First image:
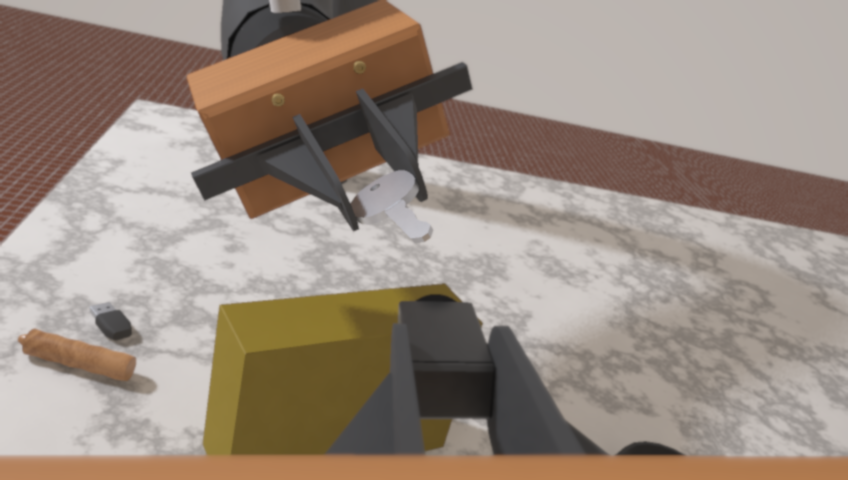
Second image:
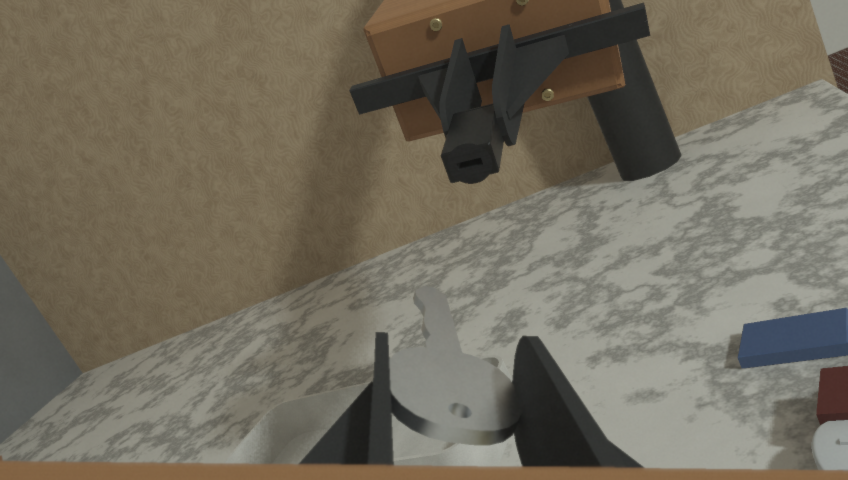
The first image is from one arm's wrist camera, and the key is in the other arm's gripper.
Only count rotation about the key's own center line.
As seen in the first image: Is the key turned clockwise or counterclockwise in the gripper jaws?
Counterclockwise
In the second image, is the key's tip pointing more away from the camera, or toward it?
Away
